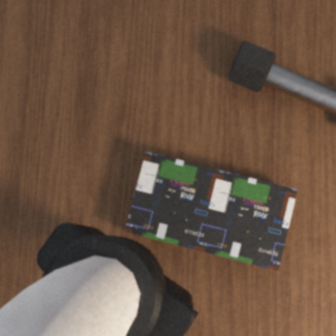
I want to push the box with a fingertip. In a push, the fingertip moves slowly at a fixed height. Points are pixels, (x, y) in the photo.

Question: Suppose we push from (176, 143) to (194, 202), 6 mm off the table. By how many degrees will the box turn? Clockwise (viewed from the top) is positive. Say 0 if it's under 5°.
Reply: -14
